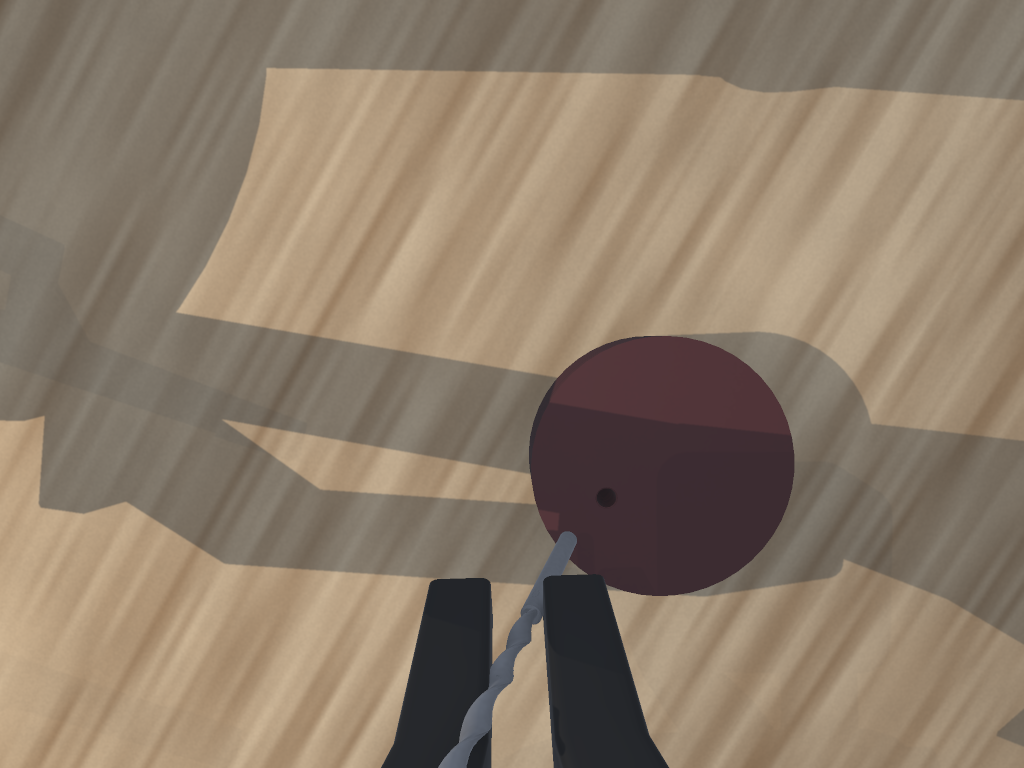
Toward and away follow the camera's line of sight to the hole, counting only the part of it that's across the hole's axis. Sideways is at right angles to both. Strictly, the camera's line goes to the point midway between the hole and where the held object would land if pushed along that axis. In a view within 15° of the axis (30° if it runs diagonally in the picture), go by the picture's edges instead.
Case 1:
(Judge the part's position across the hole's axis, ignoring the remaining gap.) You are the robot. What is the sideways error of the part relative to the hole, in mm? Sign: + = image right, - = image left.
-10 mm
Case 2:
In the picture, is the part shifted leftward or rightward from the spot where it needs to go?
It's shifted leftward.
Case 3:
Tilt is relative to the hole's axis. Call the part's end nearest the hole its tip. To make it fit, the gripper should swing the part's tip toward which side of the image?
Left
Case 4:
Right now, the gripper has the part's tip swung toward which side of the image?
Right
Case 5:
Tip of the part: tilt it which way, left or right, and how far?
21° to the left
